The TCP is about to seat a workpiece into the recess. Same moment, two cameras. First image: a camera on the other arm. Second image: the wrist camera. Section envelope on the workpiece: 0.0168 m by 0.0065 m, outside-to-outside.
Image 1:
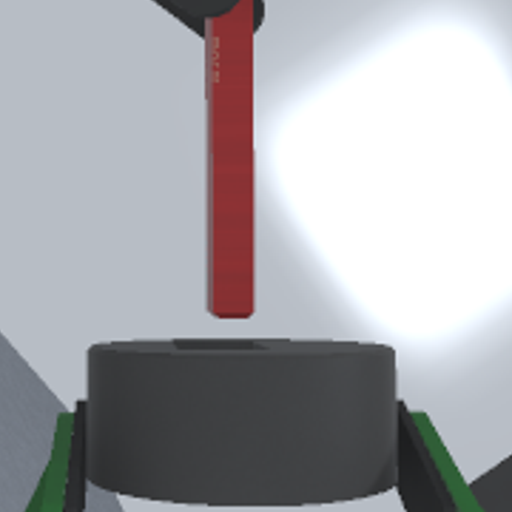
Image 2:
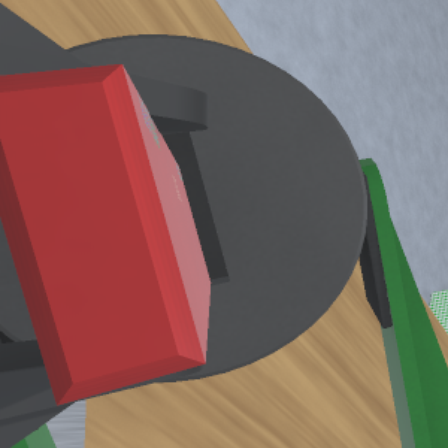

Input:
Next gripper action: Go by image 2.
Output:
It's lined up and straight, so slide it straight in.

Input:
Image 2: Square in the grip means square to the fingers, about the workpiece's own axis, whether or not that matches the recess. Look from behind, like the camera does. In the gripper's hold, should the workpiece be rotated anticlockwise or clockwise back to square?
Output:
It should be rotated clockwise by 14 degrees.

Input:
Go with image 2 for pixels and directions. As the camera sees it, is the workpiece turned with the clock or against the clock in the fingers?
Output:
against
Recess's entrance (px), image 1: (217, 345)
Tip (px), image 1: (229, 317)
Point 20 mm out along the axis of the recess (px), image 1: (217, 225)
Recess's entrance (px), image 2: (149, 211)
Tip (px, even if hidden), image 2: (167, 231)
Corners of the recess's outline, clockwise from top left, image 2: (60, 135), (186, 118), (230, 281), (111, 309)
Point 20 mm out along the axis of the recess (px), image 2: (137, 208)
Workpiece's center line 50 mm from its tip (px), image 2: (138, 231)
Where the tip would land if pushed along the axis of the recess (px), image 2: (169, 231)
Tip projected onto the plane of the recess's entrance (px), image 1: (229, 346)
